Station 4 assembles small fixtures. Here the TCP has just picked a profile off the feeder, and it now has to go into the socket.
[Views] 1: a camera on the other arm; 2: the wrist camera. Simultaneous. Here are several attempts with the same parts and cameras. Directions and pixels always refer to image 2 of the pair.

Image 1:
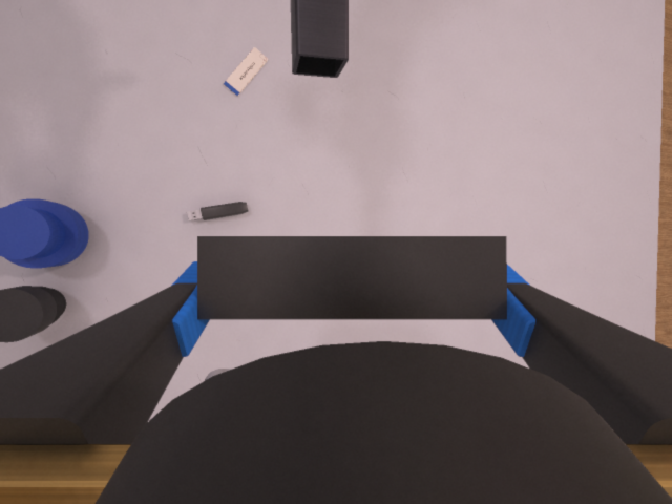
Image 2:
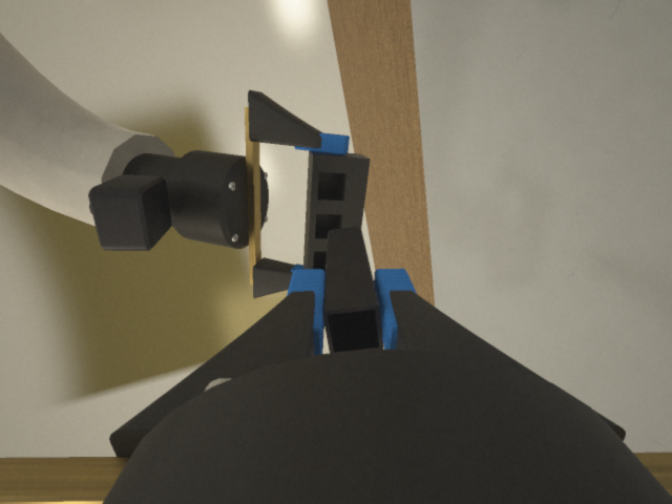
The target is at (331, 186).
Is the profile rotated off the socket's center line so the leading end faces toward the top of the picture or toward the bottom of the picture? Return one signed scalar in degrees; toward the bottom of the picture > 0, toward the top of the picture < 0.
1.0
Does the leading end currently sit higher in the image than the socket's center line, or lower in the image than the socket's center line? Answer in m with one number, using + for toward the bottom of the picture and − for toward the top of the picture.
0.014
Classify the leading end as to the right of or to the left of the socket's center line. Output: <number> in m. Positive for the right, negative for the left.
-0.003
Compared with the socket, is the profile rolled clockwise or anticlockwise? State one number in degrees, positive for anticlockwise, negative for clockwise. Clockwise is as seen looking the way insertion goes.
12.7
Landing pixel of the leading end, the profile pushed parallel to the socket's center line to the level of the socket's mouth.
(327, 210)

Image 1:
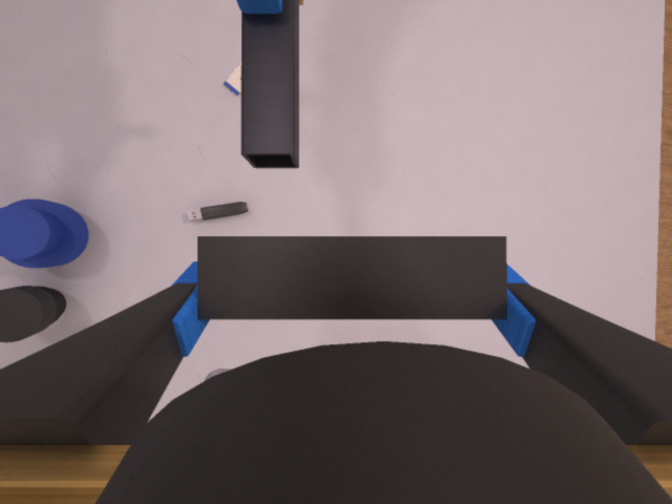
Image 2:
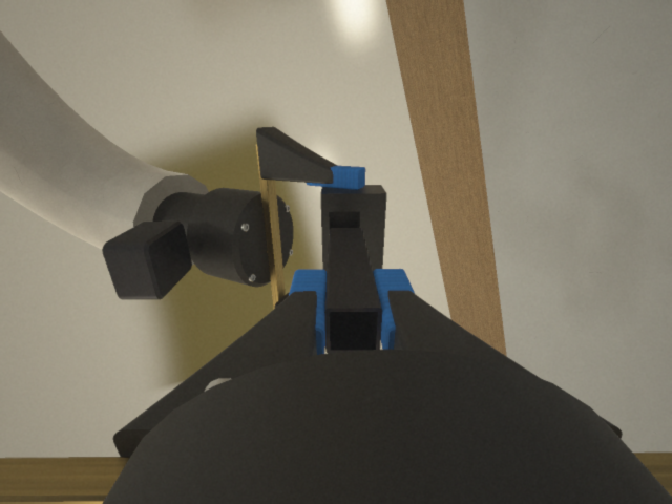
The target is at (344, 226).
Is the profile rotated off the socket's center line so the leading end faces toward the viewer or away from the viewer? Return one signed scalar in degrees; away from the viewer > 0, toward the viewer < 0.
0.0
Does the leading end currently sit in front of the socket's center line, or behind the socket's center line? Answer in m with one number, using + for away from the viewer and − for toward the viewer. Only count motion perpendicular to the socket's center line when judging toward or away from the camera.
0.000
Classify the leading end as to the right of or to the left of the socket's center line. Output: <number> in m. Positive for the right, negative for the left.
0.000
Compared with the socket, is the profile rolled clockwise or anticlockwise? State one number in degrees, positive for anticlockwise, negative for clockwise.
0.0
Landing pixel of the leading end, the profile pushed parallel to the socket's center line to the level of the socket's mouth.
(344, 226)

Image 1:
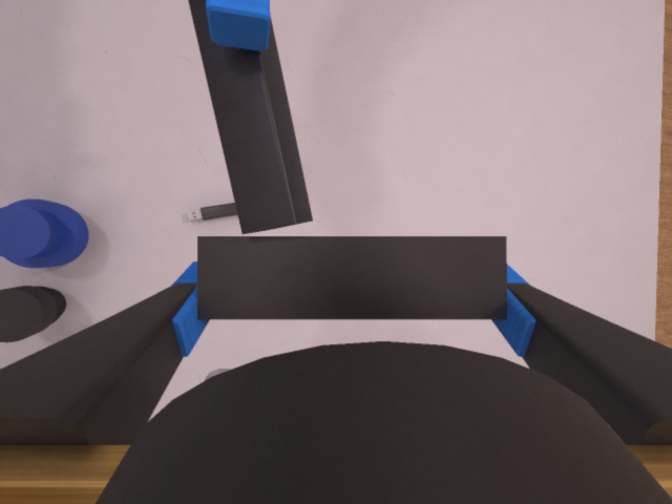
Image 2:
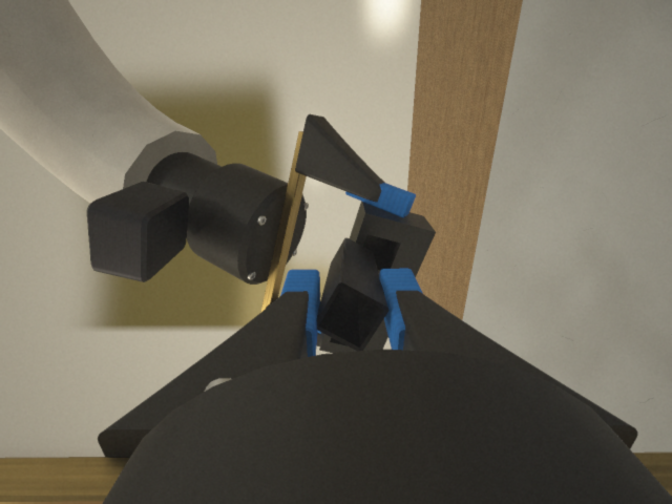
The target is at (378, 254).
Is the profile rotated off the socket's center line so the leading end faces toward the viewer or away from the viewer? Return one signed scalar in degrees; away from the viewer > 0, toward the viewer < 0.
12.8
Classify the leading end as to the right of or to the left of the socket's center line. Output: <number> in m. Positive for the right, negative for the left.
-0.012
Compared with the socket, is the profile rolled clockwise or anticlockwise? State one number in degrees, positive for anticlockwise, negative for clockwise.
-13.0
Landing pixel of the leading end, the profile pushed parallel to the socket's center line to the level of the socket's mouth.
(351, 256)
